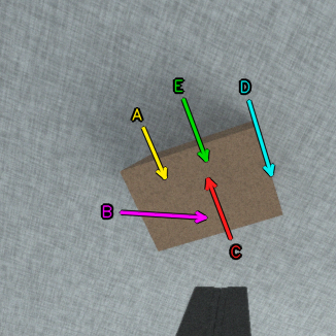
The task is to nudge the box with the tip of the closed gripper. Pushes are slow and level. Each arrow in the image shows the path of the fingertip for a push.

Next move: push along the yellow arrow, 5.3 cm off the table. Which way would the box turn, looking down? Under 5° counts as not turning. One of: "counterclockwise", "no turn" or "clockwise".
counterclockwise
